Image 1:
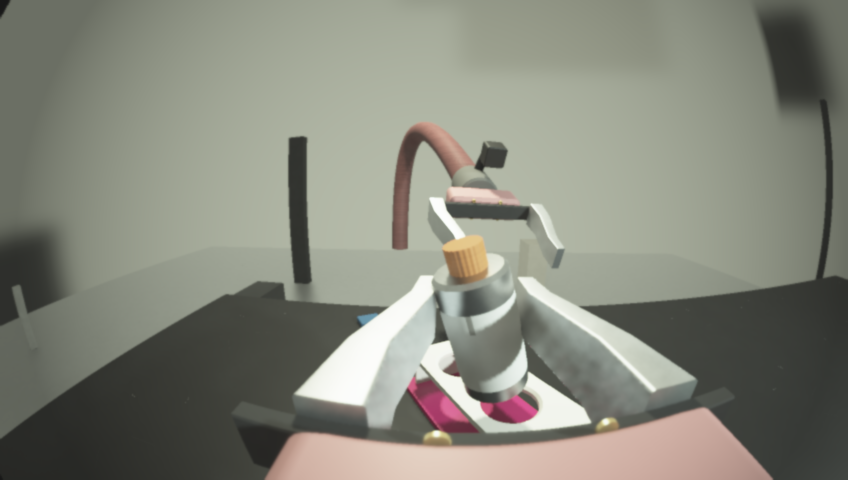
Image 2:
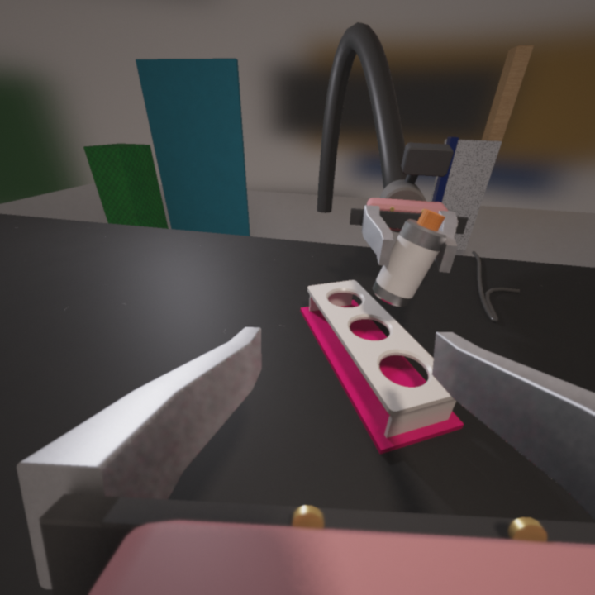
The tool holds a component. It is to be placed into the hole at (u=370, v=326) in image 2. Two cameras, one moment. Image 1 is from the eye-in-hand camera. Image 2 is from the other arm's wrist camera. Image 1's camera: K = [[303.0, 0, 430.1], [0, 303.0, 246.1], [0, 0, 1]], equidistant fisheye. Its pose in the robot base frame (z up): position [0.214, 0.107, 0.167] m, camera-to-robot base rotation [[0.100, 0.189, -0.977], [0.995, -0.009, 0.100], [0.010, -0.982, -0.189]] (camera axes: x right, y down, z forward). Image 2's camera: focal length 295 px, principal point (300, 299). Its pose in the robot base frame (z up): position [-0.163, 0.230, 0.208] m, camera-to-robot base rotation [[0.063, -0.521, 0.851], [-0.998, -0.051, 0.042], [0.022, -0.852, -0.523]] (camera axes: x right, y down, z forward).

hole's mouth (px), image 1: (510, 401)
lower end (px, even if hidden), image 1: (496, 381)
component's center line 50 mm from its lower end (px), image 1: (478, 307)
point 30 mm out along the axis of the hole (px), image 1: (516, 363)
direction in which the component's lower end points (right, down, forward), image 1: [0.28, 0.92, 0.28]
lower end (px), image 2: (389, 297)
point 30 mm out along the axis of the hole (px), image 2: (374, 300)
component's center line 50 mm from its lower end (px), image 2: (415, 249)
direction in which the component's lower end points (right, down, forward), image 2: [-0.32, 0.83, 0.45]
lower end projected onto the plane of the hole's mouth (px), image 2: (384, 320)
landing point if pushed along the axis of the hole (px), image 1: (491, 416)
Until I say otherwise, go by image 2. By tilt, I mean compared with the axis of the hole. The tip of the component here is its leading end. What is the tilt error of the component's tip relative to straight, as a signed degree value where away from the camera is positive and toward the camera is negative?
-9°
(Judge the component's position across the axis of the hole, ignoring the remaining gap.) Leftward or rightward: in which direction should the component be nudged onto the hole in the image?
Leftward
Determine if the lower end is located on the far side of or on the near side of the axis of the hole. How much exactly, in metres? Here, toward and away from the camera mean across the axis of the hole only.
far side, 0.0155 m
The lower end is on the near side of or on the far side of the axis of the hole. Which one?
far side
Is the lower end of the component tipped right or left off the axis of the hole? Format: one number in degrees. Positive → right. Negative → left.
-15
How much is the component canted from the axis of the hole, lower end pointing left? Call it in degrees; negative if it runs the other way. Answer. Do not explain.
+15
